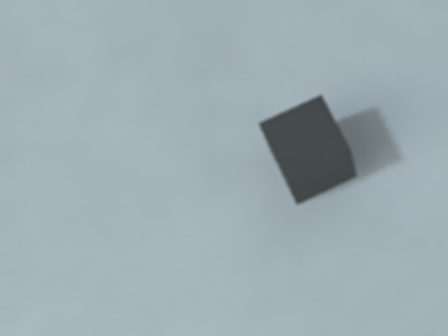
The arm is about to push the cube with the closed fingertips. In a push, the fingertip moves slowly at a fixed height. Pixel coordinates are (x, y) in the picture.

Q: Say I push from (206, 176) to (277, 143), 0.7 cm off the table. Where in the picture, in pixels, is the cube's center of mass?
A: (309, 150)

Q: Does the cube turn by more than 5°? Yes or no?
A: Yes
